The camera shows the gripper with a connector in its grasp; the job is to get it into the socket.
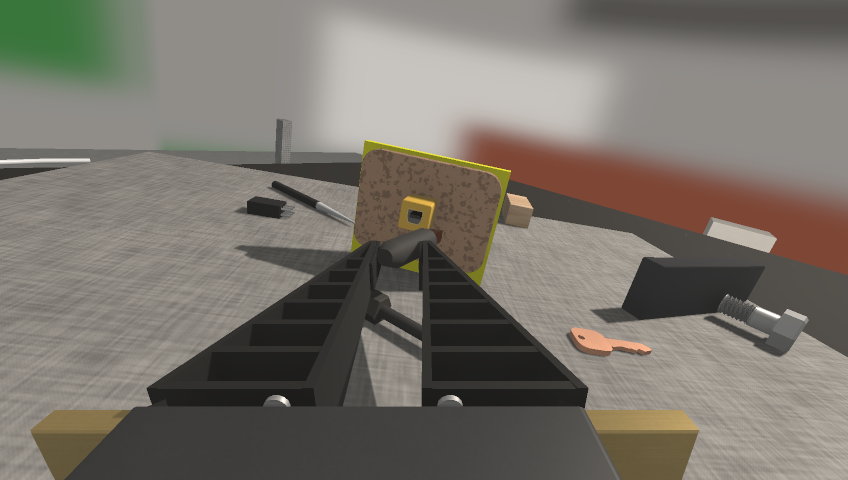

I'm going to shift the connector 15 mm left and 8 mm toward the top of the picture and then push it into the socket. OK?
No. Tilt the connector's tail end 18° right and 3° toward the bottom of the picture, pivoting on its tip. Roll it 11° clockwise, as seen from its tail end. Then make that move, and push it straight in.
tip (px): (436, 235)
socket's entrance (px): (414, 217)
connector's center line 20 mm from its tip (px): (418, 243)
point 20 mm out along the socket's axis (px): (406, 226)
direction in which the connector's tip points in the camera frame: [0.50, -0.22, 0.84]
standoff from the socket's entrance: 8 mm
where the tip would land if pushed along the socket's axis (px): (438, 231)
